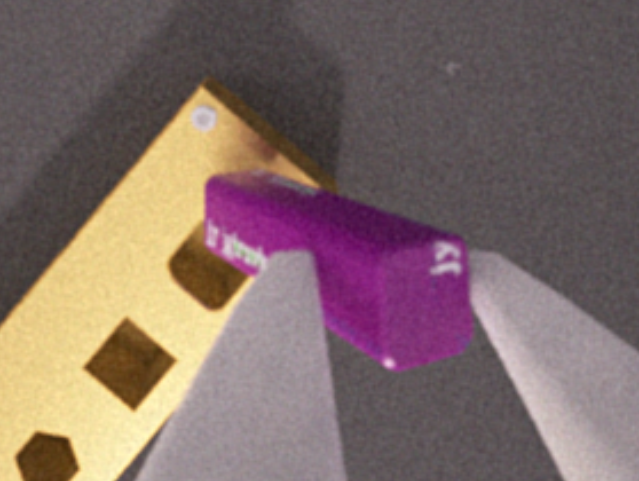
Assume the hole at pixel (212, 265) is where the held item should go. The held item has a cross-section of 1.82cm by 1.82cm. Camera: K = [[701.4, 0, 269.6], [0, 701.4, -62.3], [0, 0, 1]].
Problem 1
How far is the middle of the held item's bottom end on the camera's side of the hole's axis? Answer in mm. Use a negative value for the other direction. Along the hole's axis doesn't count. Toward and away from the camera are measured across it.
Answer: 21
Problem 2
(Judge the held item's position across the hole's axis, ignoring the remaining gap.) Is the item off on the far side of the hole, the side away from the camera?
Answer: No
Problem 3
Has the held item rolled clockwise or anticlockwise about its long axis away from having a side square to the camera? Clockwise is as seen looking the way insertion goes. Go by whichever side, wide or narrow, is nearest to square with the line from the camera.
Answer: Anticlockwise
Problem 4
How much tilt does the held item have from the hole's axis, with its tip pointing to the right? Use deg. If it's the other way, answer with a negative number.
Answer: -26
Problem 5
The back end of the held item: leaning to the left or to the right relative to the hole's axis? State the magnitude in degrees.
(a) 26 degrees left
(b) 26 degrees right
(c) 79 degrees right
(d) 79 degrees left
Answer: b
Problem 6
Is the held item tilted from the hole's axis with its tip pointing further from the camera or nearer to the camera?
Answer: Further
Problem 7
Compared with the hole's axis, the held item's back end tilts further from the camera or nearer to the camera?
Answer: Nearer
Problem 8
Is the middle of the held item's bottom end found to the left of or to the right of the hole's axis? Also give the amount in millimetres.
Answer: 3 mm right
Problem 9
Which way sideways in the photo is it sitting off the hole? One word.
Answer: right
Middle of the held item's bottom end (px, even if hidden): (236, 208)
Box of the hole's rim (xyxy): [161, 213, 264, 317]
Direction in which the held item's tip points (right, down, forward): [-0.45, 0.14, 0.88]
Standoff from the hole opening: 12 mm
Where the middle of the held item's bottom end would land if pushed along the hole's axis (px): (239, 191)
